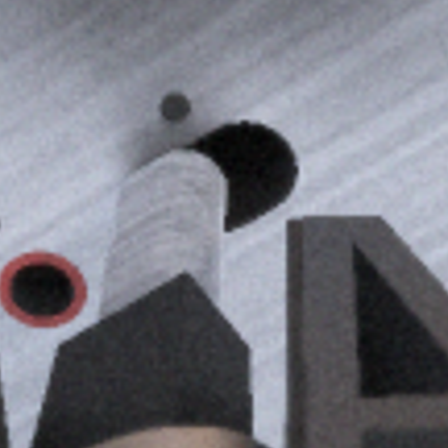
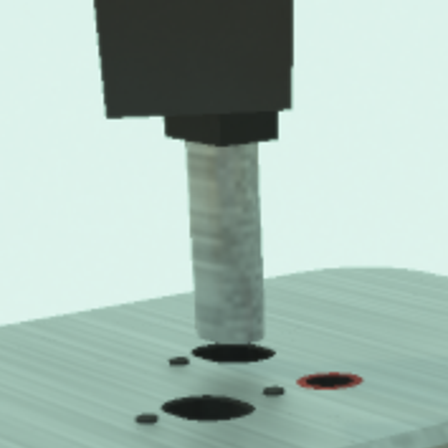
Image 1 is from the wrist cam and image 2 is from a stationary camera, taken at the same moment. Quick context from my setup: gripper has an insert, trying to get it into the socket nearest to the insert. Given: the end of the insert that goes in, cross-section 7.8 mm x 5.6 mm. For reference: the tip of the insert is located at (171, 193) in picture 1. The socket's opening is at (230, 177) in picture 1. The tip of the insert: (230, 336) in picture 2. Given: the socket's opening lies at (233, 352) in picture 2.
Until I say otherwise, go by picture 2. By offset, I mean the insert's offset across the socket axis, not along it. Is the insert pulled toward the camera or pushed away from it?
pulled
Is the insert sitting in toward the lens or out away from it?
in
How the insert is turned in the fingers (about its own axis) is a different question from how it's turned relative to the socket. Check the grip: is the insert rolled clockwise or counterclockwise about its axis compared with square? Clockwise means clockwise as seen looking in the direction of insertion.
counterclockwise
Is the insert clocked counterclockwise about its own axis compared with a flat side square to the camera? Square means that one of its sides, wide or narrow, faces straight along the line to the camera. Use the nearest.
yes
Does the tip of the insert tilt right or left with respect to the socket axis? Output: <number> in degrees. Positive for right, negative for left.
0
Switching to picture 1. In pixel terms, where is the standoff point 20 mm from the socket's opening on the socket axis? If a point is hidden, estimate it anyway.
(221, 335)
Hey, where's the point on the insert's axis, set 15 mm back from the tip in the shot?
(157, 313)
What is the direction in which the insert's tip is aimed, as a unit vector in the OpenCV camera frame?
[0.00, -0.54, 0.84]
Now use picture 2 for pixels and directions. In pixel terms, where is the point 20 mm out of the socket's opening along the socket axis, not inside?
(221, 146)
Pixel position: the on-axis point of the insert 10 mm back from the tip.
(225, 232)
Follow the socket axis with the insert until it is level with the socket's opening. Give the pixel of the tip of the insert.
(232, 361)
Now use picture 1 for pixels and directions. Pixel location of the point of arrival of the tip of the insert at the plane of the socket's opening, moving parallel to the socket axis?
(173, 175)
